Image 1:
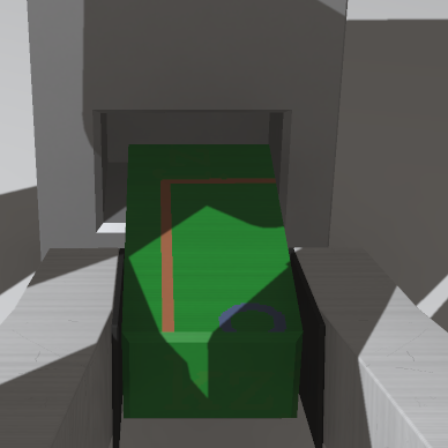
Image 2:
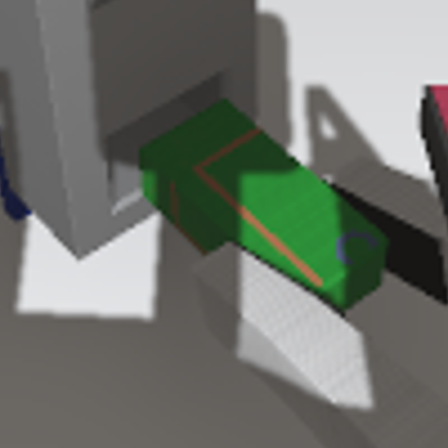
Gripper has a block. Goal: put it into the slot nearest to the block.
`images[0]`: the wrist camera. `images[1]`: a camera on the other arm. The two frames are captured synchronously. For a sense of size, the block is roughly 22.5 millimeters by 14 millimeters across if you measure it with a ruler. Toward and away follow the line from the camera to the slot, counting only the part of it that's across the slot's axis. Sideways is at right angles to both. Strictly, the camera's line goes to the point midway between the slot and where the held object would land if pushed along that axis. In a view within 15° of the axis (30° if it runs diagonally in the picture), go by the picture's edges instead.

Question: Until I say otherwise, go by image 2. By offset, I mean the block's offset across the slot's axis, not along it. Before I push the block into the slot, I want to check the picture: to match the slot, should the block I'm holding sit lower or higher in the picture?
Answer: lower
